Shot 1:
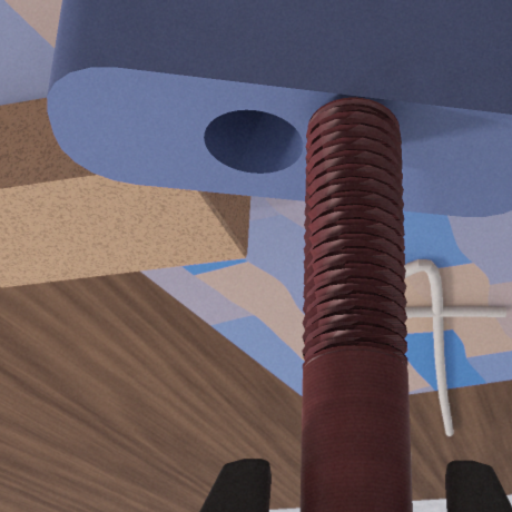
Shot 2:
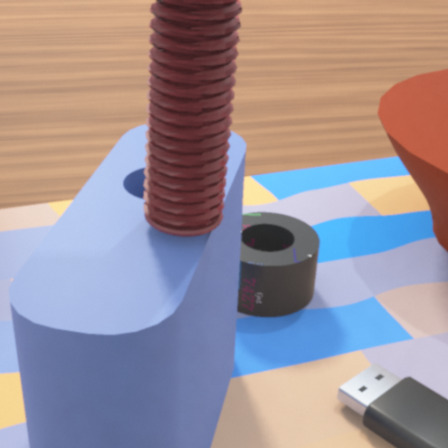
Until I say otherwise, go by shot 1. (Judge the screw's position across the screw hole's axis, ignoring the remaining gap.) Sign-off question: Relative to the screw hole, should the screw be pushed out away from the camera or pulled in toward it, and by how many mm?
Out away from the camera, 8 mm
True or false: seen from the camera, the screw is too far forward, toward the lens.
True
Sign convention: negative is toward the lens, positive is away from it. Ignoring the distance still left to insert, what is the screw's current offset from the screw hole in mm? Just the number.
-8
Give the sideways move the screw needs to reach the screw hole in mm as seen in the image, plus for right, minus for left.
-17 mm
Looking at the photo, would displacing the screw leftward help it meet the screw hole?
Yes
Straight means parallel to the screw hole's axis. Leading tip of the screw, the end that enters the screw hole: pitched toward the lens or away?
Away
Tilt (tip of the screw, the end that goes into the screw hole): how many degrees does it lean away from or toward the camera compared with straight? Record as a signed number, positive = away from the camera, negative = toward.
3°
